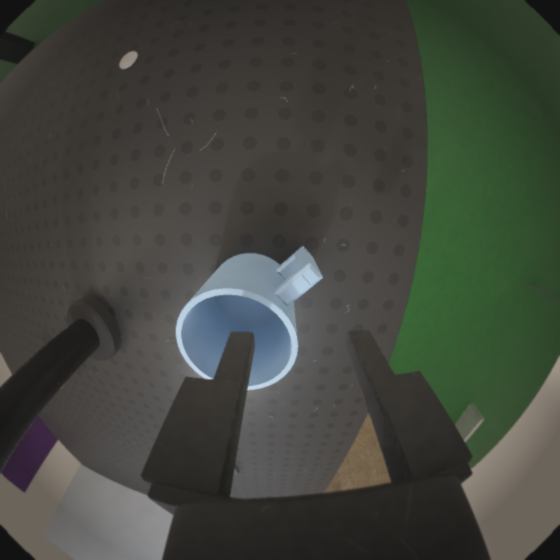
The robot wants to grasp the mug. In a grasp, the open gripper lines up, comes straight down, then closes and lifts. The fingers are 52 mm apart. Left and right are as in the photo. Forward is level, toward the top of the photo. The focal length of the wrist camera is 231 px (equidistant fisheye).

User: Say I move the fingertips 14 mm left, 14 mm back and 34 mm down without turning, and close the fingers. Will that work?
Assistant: Yes.

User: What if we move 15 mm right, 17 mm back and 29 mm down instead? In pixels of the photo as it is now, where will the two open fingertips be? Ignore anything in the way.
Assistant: (281, 337) and (353, 335)

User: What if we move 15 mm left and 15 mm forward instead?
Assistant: (225, 317) and (322, 317)

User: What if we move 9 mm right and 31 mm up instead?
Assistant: (266, 378) and (377, 373)
